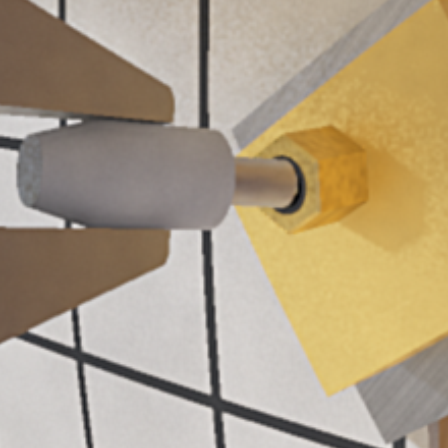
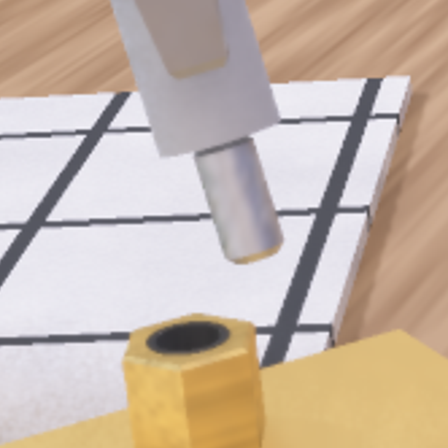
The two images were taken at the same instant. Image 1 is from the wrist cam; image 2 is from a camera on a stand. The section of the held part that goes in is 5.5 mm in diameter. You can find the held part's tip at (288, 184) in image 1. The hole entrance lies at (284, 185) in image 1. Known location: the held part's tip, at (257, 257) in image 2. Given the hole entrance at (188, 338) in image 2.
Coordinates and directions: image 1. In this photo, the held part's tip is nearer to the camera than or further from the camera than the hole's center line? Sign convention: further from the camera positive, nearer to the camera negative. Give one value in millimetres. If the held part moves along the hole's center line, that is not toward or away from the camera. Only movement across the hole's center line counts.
-6.9
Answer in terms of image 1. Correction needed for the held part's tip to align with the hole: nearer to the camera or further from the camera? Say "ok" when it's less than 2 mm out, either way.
Further
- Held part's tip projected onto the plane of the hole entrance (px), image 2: (265, 326)
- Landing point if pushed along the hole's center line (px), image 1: (324, 175)
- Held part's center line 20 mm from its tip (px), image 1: (137, 175)
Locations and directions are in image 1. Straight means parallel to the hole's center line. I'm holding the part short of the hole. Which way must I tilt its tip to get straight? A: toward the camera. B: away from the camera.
B
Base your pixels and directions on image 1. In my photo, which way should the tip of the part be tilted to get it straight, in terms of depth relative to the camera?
Away from the camera
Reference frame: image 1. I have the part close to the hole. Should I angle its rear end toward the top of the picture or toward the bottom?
Bottom
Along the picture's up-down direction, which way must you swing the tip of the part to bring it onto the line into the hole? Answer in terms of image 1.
Upward
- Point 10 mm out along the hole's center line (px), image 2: (174, 232)
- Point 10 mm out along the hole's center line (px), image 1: (227, 198)
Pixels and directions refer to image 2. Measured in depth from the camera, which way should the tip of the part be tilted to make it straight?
Away from the camera
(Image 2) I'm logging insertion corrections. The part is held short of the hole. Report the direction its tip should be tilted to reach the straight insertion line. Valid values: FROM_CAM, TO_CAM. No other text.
FROM_CAM
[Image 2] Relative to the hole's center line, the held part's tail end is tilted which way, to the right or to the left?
Left
